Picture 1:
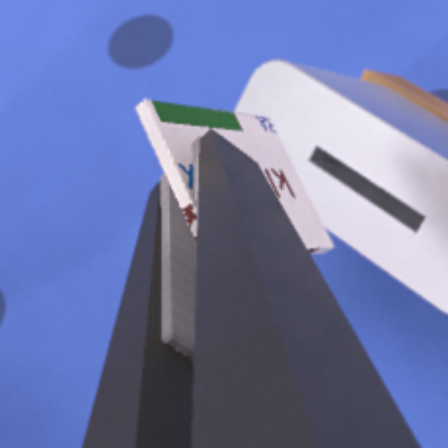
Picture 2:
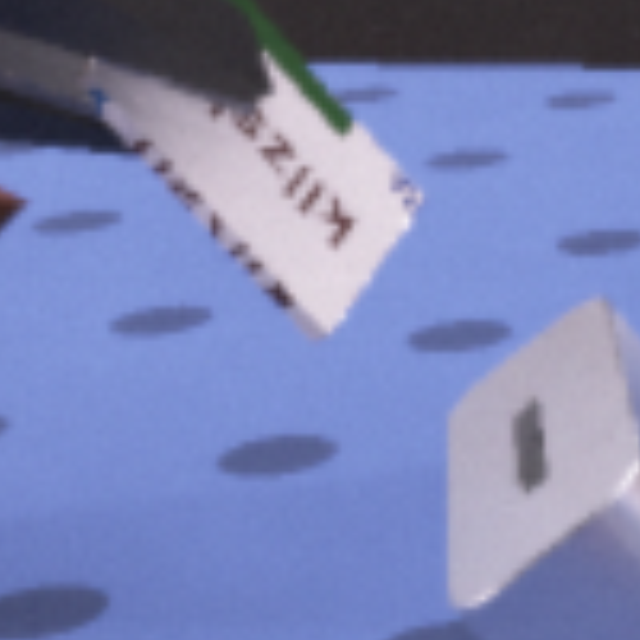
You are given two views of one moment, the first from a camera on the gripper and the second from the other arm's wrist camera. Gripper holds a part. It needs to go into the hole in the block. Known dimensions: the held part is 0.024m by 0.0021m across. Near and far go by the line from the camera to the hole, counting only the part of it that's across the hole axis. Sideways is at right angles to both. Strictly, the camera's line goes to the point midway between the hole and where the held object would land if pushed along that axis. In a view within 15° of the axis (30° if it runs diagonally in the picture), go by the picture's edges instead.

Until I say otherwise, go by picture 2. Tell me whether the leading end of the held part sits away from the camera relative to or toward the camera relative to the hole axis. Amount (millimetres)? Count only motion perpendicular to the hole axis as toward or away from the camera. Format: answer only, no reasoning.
0 mm
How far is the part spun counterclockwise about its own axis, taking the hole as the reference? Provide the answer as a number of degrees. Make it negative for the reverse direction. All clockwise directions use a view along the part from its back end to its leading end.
-29
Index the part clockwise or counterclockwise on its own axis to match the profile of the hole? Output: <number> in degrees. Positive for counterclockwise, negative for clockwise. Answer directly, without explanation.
29
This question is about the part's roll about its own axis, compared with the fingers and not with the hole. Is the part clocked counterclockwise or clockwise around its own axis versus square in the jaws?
clockwise
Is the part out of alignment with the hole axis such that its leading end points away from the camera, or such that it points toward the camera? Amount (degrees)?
1° away
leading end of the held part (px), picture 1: (296, 183)
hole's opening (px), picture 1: (364, 187)
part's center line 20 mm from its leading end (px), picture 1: (224, 180)
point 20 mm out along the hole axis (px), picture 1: (305, 183)
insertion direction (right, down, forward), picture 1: [0.58, 0.06, 0.81]
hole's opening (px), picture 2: (528, 445)
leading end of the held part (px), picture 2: (372, 269)
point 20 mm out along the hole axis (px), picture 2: (396, 294)
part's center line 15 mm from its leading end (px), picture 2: (265, 151)
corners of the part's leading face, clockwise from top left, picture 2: (411, 208), (426, 199), (329, 336), (314, 345)
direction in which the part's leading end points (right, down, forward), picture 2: [0.59, 0.72, 0.36]
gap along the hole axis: 23 mm
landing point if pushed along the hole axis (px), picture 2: (528, 446)
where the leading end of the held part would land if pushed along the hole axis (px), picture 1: (366, 189)
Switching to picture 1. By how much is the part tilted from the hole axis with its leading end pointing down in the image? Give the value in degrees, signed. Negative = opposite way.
-1
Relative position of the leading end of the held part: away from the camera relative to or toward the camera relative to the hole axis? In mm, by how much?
0 mm
